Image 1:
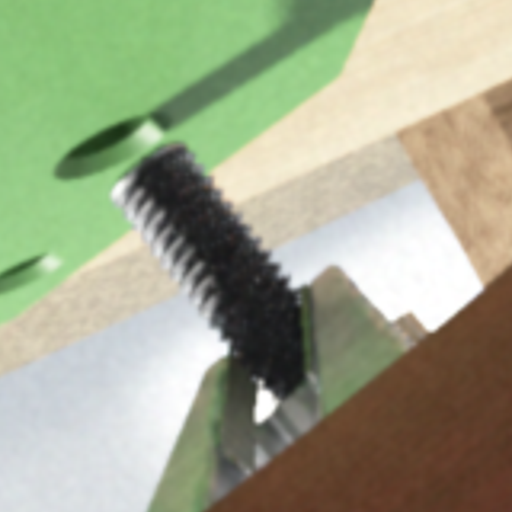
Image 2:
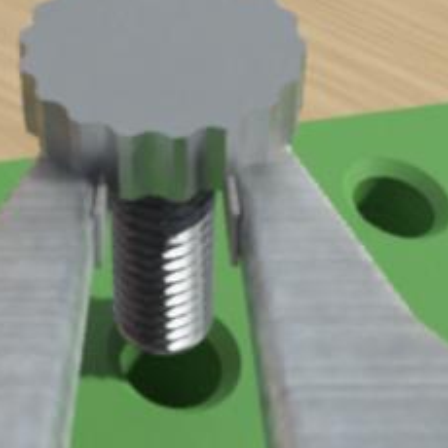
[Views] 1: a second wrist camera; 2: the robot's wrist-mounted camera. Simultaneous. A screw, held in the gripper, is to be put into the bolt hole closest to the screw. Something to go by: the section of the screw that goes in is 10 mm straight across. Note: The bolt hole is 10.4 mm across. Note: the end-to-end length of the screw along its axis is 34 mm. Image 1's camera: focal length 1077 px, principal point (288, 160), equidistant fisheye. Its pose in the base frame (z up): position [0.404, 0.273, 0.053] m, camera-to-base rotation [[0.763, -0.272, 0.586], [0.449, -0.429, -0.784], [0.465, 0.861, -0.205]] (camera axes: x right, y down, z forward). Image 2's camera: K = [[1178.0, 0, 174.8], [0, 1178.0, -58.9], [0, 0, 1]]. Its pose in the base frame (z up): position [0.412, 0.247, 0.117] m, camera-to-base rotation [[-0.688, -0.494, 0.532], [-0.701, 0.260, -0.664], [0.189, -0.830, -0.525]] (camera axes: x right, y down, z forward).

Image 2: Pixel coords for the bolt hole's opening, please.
(174, 353)
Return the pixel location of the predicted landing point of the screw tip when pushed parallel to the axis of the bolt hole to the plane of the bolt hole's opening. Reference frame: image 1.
(132, 139)
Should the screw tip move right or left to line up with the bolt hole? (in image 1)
left
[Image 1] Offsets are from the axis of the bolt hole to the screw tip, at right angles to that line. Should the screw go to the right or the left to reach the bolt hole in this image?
The left
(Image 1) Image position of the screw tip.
(147, 170)
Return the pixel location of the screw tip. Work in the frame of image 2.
(163, 316)
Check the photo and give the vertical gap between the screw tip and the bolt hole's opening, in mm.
3.6 mm
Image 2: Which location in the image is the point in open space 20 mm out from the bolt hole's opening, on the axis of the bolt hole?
(216, 211)
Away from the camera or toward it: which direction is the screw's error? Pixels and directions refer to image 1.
Away from the camera.
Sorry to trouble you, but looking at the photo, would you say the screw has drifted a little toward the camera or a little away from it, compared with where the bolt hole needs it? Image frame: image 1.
away
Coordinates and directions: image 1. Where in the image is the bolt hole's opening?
(113, 147)
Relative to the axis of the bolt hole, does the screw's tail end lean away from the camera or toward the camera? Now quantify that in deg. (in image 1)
toward, 3.6°
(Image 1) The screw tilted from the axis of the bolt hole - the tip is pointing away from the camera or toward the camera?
away
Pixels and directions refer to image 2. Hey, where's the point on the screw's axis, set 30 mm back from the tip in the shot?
(162, 81)
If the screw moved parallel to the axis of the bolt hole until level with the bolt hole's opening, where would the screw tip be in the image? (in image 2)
(157, 339)
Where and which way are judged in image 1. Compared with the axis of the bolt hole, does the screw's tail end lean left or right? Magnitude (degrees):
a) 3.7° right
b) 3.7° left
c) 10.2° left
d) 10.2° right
d
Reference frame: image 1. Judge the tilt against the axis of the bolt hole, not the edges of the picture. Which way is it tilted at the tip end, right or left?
left
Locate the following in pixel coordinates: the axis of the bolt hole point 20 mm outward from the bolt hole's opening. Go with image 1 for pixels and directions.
(200, 321)
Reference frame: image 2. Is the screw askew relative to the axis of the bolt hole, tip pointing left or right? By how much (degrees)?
right, 10.4°
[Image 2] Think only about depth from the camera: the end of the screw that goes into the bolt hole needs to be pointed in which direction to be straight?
Toward the camera
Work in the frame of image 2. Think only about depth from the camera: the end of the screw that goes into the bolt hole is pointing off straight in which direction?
Away from the camera
